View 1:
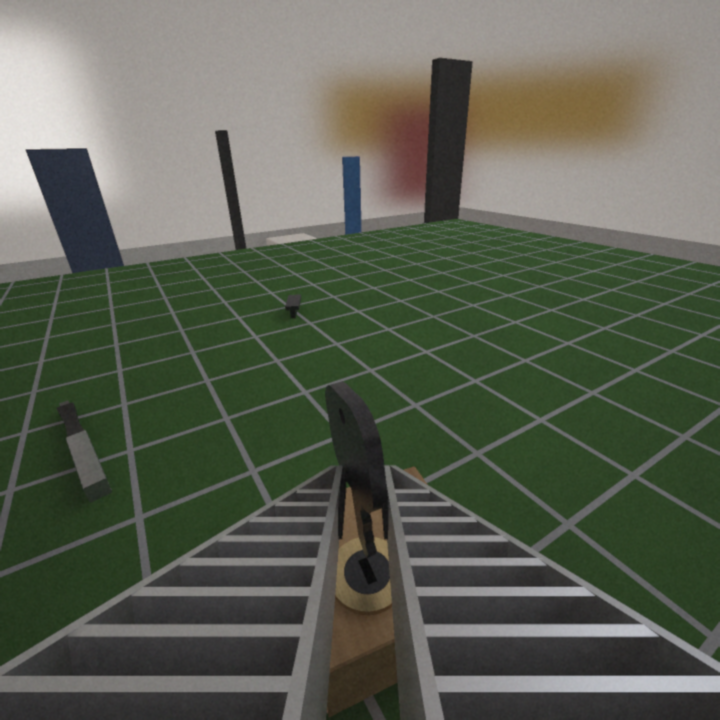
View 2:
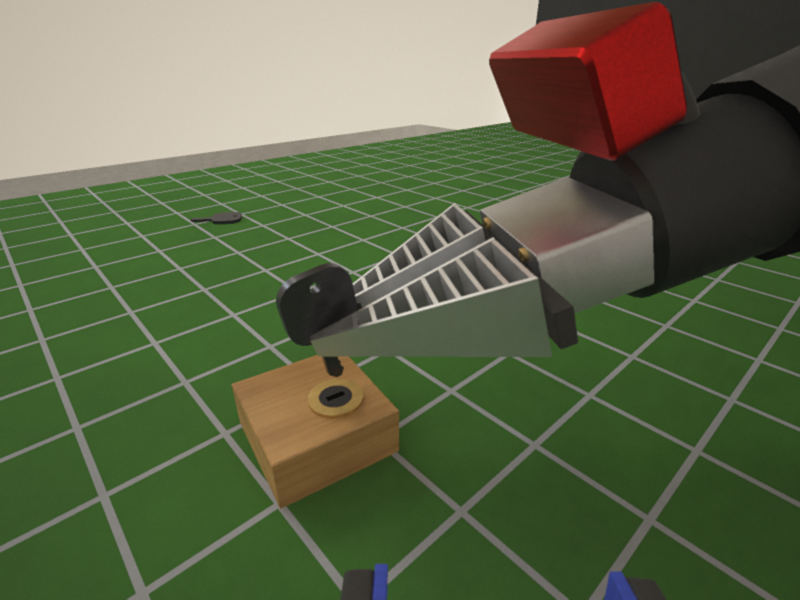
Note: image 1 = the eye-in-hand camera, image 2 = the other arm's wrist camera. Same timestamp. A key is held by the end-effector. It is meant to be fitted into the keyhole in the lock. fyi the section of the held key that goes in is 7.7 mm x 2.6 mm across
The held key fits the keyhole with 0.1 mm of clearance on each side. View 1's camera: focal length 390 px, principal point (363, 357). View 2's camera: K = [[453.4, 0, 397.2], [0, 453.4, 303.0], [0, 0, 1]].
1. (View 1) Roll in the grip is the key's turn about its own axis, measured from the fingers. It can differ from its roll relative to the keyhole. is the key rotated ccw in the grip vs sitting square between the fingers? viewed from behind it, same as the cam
yes

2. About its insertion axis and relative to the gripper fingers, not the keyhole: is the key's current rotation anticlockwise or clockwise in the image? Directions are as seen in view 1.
anticlockwise

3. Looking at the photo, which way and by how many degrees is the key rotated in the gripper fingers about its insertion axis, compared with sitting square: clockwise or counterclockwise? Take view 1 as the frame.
counterclockwise, 23°

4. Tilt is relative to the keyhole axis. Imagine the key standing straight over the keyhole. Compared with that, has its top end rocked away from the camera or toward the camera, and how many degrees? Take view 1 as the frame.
Away from the camera, 8 degrees.

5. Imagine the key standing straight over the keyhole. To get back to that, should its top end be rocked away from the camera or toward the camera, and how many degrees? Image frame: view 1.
Toward the camera, 8 degrees.

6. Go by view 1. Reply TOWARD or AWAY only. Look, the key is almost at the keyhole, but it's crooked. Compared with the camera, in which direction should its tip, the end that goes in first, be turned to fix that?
AWAY

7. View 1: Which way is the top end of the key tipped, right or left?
It's tipped left.

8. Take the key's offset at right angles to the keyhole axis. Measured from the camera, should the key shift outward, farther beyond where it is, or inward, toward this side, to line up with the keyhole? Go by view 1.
Outward

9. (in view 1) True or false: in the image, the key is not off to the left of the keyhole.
True
